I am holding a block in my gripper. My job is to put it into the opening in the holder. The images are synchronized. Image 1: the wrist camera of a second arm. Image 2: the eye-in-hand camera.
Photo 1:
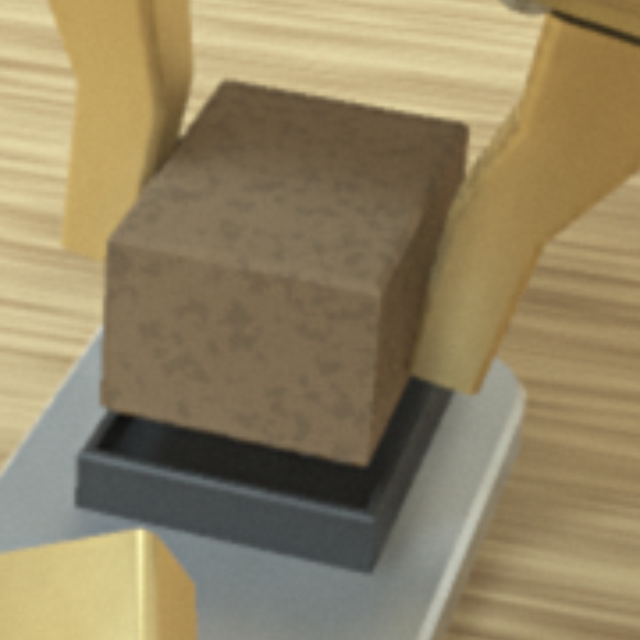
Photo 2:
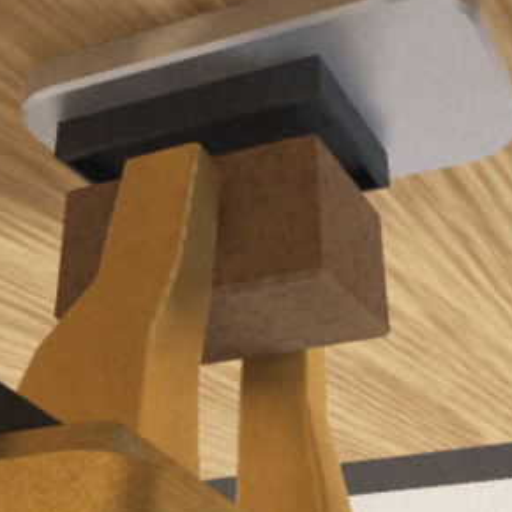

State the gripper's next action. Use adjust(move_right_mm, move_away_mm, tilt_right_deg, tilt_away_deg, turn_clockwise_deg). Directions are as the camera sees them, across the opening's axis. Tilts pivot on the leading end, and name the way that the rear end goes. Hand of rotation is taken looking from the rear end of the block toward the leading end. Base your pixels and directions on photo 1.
adjust(0.0, 0.1, 0, 0, 0)
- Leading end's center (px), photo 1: [283, 347]
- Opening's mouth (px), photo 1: [281, 382]
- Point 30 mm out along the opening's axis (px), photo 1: [298, 124]
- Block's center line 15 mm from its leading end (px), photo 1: [292, 220]
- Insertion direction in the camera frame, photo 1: [-0.02, 0.92, 0.38]
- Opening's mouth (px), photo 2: [228, 174]
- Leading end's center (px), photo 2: [228, 199]
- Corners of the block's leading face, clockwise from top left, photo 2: [75, 189], [311, 133], [372, 209], [162, 252]
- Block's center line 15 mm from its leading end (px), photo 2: [228, 294]
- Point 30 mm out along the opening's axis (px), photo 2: [227, 370]
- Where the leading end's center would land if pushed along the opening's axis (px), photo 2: [228, 174]
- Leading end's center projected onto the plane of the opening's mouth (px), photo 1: [281, 383]
